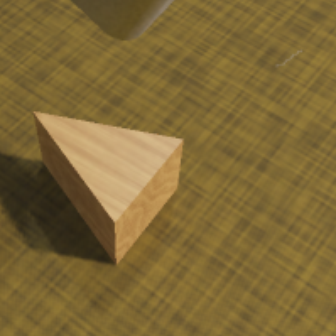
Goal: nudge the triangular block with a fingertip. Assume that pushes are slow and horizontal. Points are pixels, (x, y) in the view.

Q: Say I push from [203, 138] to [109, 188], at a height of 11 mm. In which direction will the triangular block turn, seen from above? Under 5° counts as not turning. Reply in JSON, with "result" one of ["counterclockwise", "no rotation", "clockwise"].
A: {"result": "clockwise"}
